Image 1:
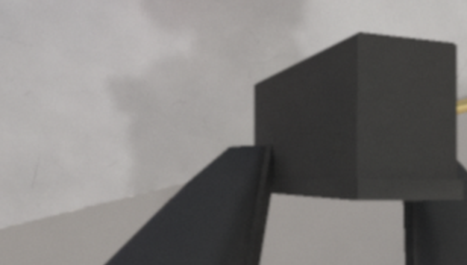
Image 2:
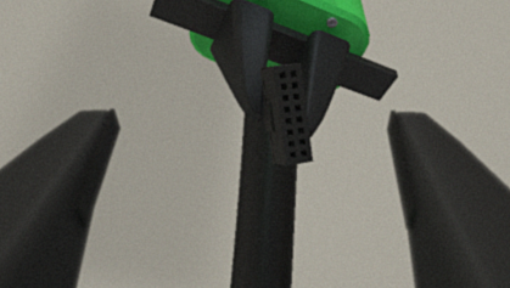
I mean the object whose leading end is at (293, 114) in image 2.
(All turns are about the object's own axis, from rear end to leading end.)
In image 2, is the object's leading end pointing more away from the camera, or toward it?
toward
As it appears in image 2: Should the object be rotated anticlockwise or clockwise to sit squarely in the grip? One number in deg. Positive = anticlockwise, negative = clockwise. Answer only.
-25.8
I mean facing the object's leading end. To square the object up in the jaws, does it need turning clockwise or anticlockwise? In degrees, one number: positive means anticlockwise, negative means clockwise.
-25.8
